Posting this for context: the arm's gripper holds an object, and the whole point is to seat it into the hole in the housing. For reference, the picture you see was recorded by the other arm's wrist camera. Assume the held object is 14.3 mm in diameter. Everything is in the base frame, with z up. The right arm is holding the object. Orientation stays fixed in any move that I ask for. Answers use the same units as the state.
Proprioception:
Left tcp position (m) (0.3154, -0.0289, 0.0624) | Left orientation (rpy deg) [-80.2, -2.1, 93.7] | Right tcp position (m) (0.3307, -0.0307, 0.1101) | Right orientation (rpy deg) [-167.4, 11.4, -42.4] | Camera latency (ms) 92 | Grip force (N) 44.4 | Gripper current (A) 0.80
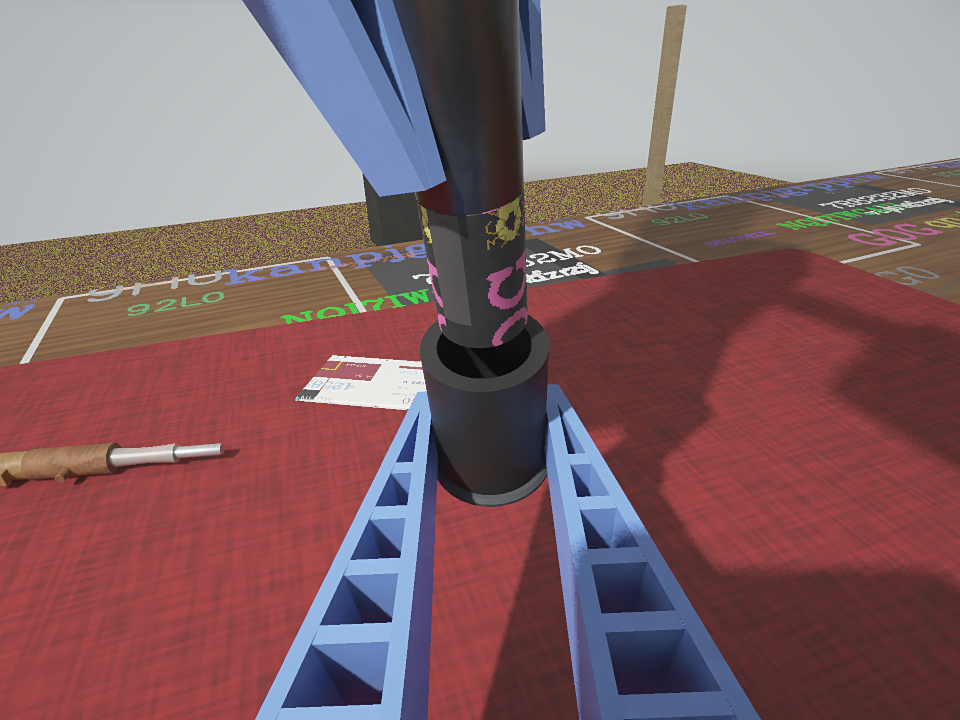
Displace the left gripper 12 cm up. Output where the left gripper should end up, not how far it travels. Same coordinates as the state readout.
(0.3154, -0.0289, 0.1824)
